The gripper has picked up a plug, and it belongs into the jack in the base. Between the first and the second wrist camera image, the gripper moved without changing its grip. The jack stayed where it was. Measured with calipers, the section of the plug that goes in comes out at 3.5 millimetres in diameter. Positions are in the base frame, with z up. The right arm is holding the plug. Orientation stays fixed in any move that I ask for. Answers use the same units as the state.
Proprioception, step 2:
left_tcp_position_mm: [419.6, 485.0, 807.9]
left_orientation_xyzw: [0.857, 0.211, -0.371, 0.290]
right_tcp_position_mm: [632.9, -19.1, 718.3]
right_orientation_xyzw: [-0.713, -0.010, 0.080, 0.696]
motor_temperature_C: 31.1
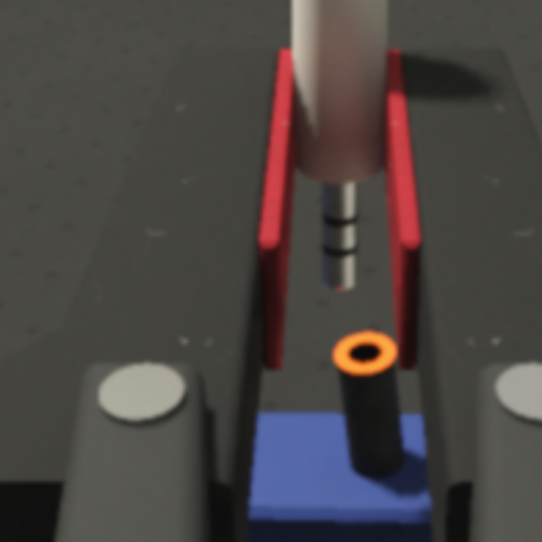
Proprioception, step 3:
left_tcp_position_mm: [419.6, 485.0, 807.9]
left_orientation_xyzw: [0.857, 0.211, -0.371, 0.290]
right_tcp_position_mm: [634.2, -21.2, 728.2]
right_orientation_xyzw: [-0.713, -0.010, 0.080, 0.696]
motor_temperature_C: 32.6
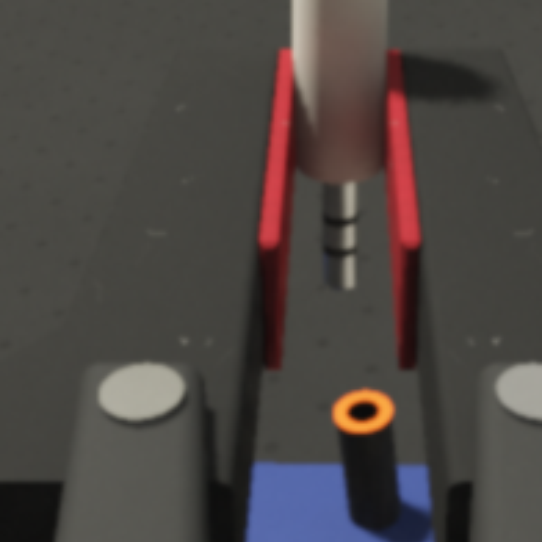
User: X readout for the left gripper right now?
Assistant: 419.6 mm
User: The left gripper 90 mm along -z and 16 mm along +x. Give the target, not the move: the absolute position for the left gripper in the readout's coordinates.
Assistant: [435.6, 485.0, 717.9]
